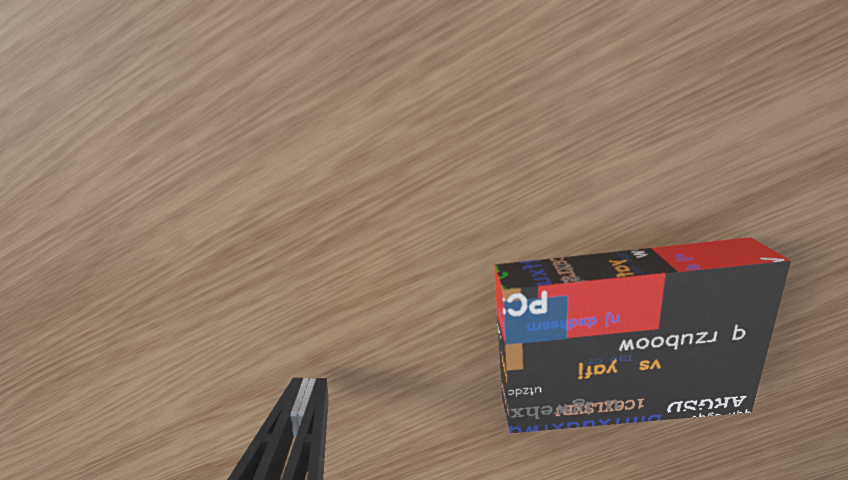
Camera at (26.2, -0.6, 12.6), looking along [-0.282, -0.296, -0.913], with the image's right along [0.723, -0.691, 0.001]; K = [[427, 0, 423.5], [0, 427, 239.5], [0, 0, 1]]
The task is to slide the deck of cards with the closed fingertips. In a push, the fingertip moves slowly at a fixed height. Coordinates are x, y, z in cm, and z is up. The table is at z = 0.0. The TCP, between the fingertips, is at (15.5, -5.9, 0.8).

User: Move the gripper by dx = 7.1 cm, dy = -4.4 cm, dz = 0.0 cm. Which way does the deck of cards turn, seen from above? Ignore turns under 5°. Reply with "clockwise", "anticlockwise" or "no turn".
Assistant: no turn

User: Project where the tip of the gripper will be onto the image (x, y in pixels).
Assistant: (543, 350)
